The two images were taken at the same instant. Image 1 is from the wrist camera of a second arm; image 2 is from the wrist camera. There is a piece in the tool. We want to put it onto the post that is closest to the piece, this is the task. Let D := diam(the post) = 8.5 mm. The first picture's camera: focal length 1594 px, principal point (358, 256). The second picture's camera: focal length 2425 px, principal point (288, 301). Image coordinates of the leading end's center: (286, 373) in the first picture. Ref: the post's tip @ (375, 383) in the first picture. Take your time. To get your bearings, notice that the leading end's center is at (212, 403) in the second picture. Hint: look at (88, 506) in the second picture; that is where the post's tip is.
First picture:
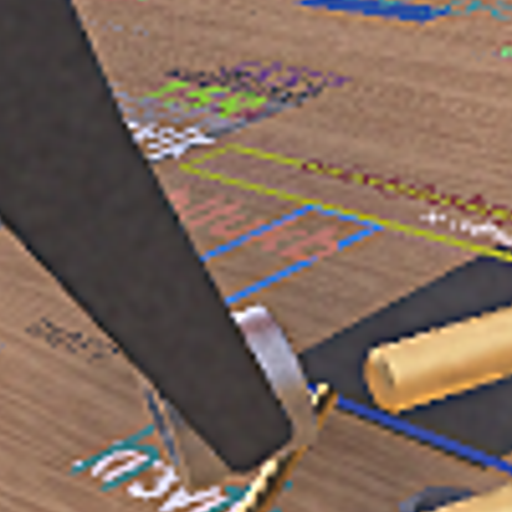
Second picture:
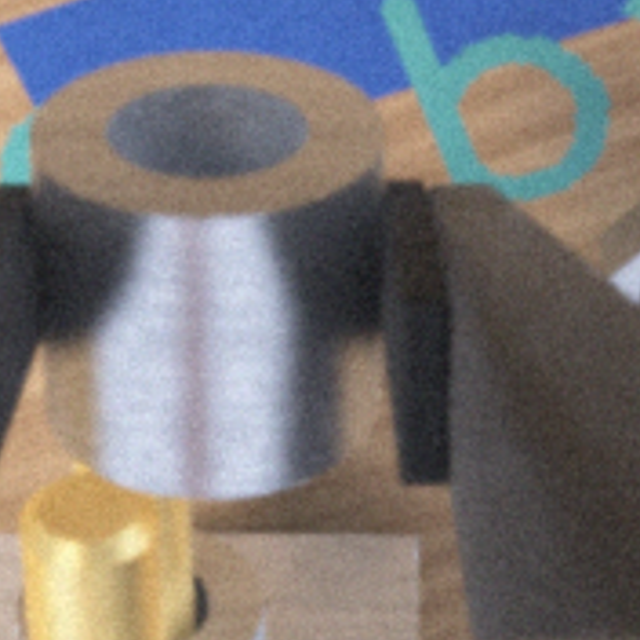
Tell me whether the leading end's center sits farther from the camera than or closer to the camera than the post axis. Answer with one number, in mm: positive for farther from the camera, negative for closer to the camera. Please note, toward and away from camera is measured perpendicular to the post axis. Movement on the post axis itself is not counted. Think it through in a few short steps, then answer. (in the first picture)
The first picture: leading end at (286, 373), post at (375, 383)
The second picture: leading end at (212, 403), post at (88, 506)
Let g be the gap along the axis, d the offset away from the first picture's camera, and s the offset downward in the first picture
s ≈ -4.7 mm
In the first picture it looks 10.5 mm out along the axis: 0.95 g + 0.3 d = 10.5
In the second picture it looks 7.5 mm across the axis (right is positive): 0.93 d - 0.37 s = 7.5
Solving: g = 9.1 mm, d = 6.2 mm
Answer: 6.2
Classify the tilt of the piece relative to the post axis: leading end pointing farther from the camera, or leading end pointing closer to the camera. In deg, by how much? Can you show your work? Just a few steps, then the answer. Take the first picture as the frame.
If it were straight, the piece would be seen about 75° from end-on
It's seen about 79° from end-on
Its rear end leans 79 - 75 = 4° farther from the camera, so its leading end points closer to the camera
Answer: 4° closer
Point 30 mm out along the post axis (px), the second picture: (55, 81)
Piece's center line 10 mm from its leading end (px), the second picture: (209, 251)
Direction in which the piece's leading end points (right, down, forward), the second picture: [0.00, 0.85, 0.53]
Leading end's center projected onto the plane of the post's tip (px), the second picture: (216, 520)
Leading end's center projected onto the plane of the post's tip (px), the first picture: (351, 353)
